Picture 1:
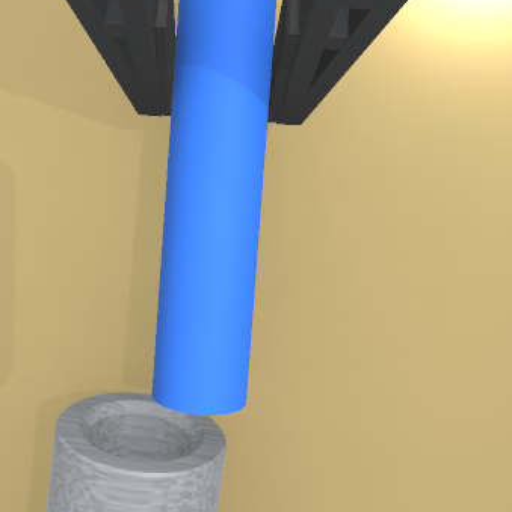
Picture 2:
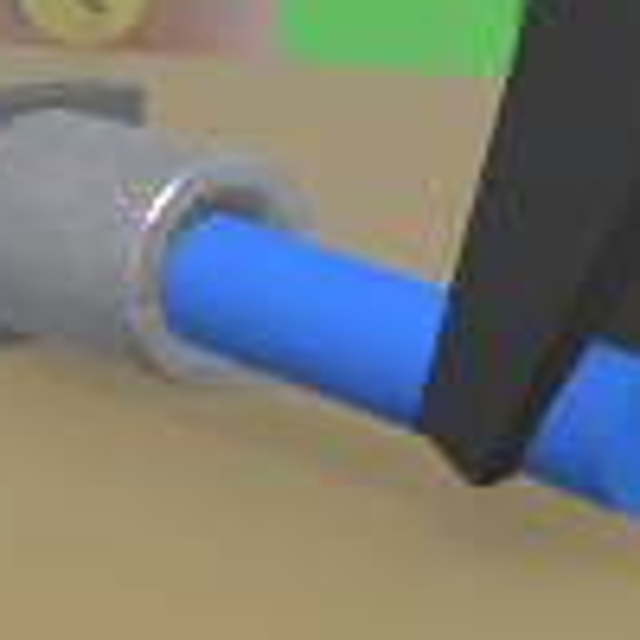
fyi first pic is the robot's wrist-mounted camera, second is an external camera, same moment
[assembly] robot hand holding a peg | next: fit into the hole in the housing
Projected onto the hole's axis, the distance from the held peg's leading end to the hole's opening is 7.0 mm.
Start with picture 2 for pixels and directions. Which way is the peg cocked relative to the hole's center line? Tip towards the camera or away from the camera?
towards

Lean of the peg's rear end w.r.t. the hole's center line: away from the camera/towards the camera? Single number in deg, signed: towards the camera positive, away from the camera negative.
-4

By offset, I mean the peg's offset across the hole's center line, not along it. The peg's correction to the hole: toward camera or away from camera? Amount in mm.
Away from camera, 8.2 mm.

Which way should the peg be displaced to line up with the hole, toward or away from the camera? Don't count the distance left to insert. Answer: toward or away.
away

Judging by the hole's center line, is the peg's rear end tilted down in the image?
yes

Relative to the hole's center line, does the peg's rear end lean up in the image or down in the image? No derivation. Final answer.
down

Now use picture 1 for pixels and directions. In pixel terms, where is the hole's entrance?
x=141, y=428

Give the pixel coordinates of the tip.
x=198, y=397

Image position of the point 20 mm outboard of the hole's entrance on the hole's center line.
x=156, y=305

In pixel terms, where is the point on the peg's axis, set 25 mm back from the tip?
x=210, y=234

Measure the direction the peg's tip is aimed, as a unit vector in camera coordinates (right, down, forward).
[-0.07, 1.00, 0.06]

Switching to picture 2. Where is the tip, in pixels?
x=211, y=280

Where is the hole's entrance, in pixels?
x=228, y=273

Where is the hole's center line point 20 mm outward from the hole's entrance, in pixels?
x=348, y=307

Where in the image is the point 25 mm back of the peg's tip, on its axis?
x=376, y=341

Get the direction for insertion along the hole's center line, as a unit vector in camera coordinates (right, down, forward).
[-0.66, -0.21, 0.72]

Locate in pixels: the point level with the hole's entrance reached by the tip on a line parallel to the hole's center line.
x=170, y=268

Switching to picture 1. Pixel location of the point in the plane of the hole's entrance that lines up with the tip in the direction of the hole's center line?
x=193, y=440

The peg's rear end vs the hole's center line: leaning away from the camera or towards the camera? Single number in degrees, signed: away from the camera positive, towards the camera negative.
4
